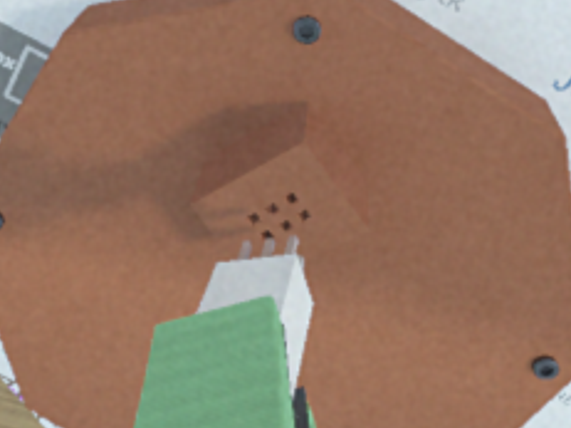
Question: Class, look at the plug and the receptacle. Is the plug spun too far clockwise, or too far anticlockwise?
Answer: clockwise
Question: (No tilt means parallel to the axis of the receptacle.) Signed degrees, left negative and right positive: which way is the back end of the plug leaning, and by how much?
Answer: -6°
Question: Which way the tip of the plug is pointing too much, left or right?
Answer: It points too much to the right.
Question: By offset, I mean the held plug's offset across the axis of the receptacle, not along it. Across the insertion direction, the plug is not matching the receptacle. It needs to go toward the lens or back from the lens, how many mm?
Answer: Toward the lens, 1 mm.
